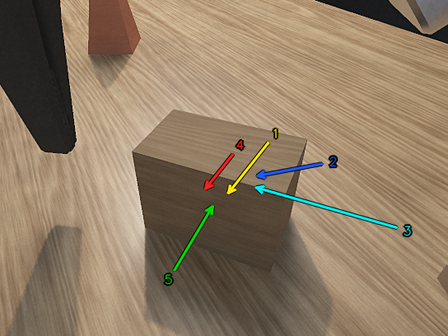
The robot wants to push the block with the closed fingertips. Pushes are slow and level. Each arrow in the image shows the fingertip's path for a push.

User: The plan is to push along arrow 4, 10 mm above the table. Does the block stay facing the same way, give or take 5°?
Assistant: No
